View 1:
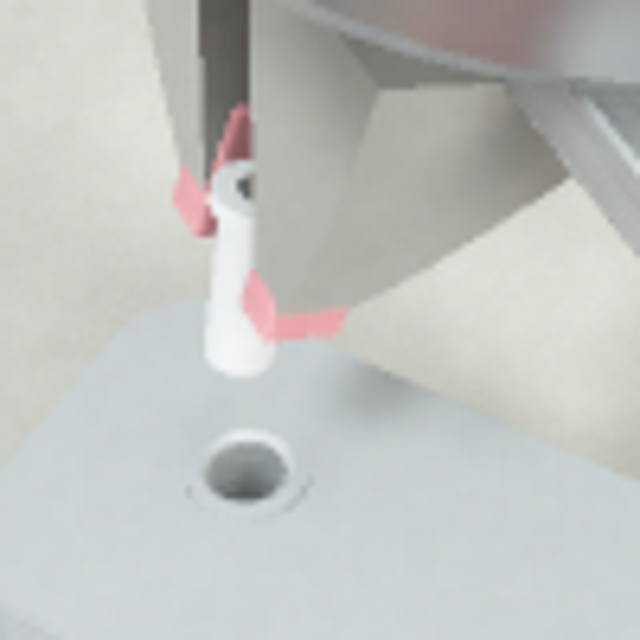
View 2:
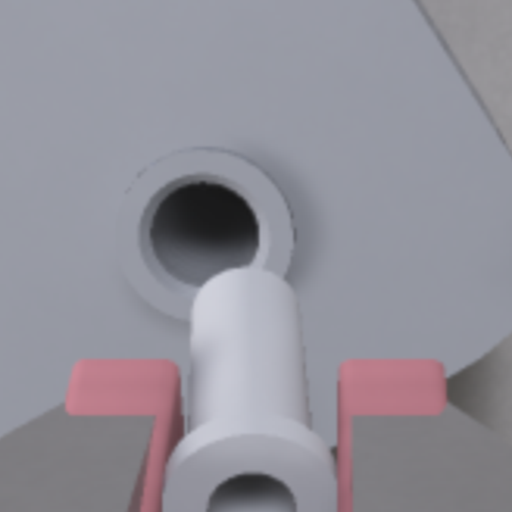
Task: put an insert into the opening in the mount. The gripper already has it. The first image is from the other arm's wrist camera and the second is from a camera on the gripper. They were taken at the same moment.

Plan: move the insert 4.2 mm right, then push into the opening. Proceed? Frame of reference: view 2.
No. That move goes the wrong way. Swing the insert's tail end 8° left and 10° toward the camera, pivoting on its leading end. Move the insert 4.2 mm left. Then push it straight in.
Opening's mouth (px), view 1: (247, 466)
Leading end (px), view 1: (238, 351)
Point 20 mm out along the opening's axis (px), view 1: (237, 341)
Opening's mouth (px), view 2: (204, 237)
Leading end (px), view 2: (246, 315)
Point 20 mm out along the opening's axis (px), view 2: (172, 323)
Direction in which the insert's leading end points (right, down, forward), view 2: [-0.08, -0.42, 0.90]
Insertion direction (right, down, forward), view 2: [0.00, -0.23, 0.97]
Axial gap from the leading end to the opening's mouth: 13.3 mm
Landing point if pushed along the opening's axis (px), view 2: (258, 259)
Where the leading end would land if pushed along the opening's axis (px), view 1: (245, 433)
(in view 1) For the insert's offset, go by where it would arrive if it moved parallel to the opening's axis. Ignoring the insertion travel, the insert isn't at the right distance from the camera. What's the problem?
It's too far from the camera.
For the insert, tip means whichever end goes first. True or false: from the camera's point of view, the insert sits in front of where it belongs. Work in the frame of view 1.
False
